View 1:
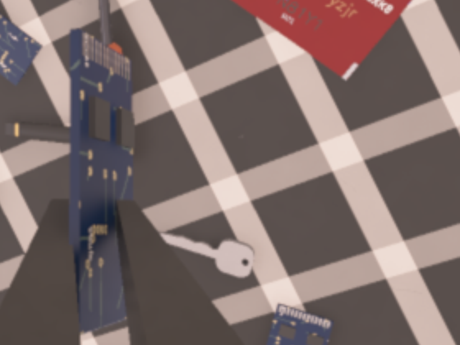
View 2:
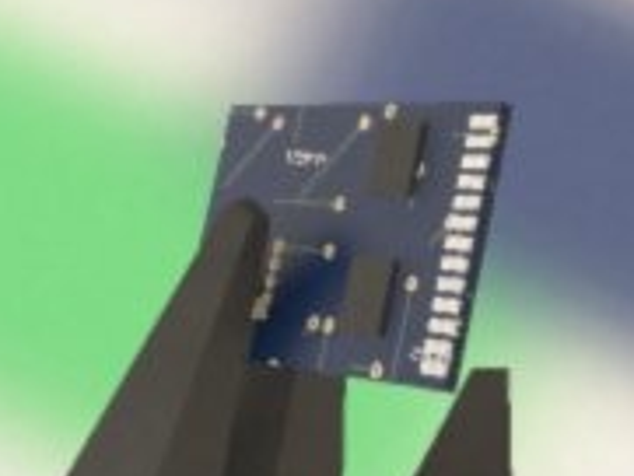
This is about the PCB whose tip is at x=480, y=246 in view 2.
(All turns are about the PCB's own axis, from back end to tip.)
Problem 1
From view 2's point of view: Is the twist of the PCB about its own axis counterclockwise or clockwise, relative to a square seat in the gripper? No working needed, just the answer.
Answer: Clockwise

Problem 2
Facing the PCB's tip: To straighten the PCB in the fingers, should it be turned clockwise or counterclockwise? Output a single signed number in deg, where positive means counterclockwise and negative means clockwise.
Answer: +23

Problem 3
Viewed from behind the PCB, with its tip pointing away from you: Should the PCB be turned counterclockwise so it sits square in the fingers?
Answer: No
